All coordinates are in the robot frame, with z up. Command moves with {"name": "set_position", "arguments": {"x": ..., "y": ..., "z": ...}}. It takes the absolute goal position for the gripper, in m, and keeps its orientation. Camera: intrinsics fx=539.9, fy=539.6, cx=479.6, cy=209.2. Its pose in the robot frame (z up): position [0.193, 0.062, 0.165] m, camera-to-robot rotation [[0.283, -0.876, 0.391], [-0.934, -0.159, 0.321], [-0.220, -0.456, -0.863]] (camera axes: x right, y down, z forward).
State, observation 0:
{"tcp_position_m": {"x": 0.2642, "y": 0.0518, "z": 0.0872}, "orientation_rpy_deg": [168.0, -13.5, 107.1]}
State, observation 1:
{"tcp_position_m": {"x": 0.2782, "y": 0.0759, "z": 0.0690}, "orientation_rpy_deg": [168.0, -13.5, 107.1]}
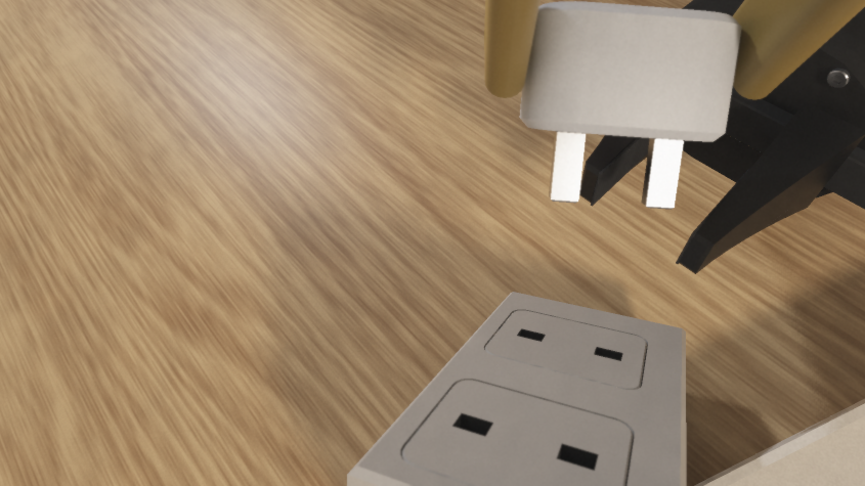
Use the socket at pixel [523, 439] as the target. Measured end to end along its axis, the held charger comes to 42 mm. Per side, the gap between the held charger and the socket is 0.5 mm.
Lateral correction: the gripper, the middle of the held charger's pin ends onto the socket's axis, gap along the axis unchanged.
{"name": "set_position", "arguments": {"x": 0.2588, "y": 0.0831, "z": 0.0934}}
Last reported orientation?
[168.0, -13.5, 107.1]
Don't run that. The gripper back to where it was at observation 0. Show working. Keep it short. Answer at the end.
Now at {"x": 0.2782, "y": 0.0759, "z": 0.0690}
Move by {"x": -0.0140, "y": -0.0241, "z": 0.0182}
x: 0.2782 - 0.0140 = 0.2642
y: 0.0759 - 0.0241 = 0.0518
z: 0.0690 + 0.0182 = 0.0872
=> {"name": "set_position", "arguments": {"x": 0.2642, "y": 0.0518, "z": 0.0872}}
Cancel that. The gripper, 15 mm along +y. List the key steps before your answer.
Now at {"x": 0.2782, "y": 0.0759, "z": 0.0690}
Move by {"x": 0.0000, "y": 0.0150, "z": 0.0000}
x: 0.2782 + 0.0000 = 0.2782
y: 0.0759 + 0.0150 = 0.0909
z: 0.0690 + 0.0000 = 0.0690
=> {"name": "set_position", "arguments": {"x": 0.2782, "y": 0.0909, "z": 0.0690}}
